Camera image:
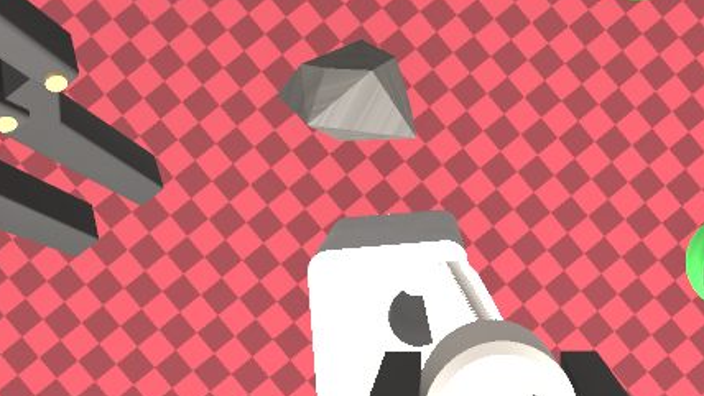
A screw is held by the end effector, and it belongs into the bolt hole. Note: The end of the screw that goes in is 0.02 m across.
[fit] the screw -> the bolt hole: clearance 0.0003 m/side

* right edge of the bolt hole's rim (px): [449, 313]
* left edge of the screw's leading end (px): [425, 291]
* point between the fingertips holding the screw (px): [491, 382]
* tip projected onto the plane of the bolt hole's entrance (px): [451, 287]
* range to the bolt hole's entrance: 26.6 cm
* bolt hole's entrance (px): [418, 316]
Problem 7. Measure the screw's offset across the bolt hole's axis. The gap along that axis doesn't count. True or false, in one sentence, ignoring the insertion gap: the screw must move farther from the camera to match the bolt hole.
True, it must move farther from the camera.
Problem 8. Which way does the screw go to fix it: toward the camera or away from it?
Away from the camera, 8.6 mm.
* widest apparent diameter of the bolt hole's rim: 61 px
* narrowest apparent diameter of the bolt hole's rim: 60 px
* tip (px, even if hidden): [451, 288]
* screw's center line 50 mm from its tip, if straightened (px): [459, 336]
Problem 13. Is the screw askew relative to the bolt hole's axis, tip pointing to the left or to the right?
left
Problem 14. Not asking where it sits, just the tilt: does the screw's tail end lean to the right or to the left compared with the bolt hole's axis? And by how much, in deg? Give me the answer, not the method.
right, 3 degrees
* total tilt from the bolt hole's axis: 3 degrees
